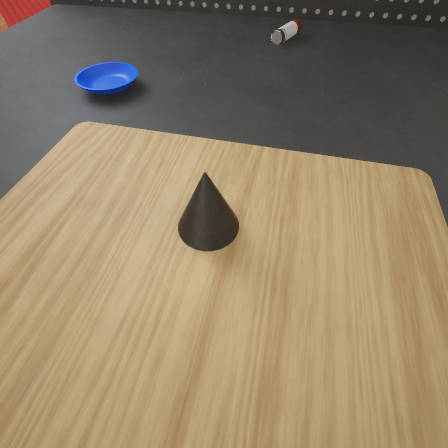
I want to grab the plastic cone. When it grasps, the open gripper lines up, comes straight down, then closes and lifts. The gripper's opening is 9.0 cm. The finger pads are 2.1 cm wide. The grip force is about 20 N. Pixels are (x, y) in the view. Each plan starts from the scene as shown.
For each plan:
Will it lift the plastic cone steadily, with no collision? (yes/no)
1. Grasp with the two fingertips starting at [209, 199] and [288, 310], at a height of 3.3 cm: no
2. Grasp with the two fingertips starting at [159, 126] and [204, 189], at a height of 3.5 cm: no
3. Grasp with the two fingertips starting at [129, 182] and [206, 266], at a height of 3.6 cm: no
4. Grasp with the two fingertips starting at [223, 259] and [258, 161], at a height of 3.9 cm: no
